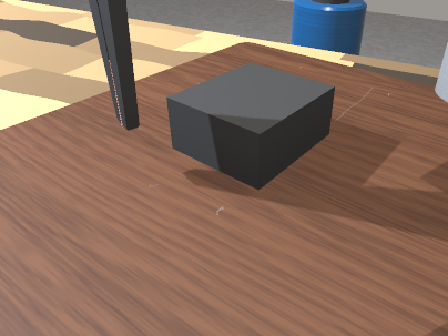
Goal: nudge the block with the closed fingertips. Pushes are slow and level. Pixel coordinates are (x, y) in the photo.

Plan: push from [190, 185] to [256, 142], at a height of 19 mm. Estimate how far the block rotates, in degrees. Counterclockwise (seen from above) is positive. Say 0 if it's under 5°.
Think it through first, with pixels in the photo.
In the photo, it goes mostly right.
The center of mass is at [254, 117]. Projected to the push's height, it's at [254, 111].
The push's line passes below the center of mass.
Pushing right, below the center of mass, turns it counterclockwise.
Answer: 8
